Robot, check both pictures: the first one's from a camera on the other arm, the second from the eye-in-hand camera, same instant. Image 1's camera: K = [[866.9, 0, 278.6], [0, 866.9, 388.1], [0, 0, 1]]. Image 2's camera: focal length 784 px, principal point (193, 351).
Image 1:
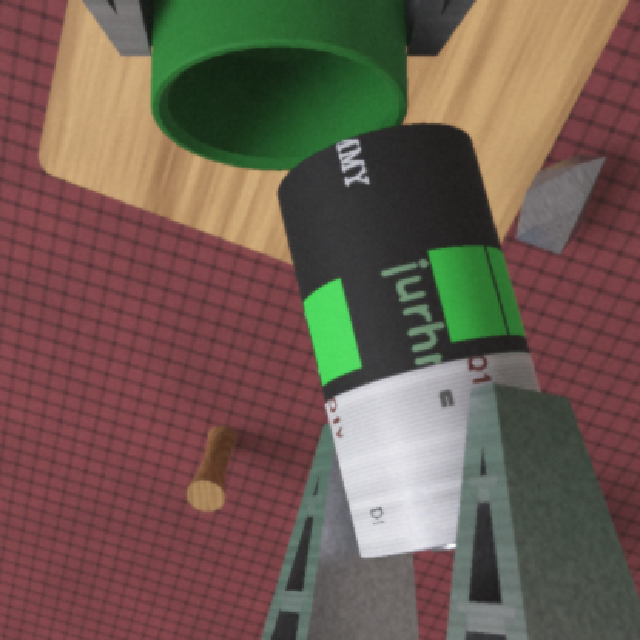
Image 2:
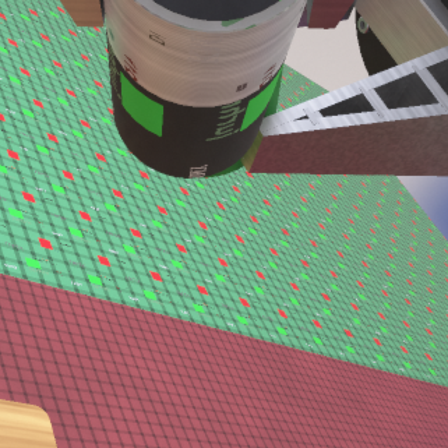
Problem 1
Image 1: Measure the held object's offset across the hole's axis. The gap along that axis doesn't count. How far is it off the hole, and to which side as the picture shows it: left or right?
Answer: 14.8 mm to the right
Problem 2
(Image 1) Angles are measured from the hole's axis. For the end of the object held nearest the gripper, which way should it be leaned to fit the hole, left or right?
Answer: left
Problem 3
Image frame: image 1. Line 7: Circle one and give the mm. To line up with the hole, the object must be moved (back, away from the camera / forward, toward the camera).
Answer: Forward, toward the camera, 12.7 mm
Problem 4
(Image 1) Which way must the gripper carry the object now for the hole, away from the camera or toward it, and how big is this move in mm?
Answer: Toward the camera, 12.7 mm.
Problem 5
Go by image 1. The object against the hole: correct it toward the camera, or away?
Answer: toward the camera
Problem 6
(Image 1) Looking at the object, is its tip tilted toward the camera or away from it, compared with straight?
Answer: toward
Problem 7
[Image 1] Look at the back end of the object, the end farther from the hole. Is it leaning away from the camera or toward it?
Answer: Away
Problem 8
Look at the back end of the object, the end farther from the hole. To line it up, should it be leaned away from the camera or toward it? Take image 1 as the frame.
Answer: Toward it
